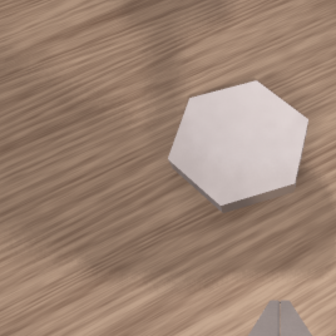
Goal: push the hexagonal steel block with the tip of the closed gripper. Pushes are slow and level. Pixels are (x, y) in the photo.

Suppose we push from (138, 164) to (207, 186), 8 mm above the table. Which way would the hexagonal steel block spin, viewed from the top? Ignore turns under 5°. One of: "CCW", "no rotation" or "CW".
CCW
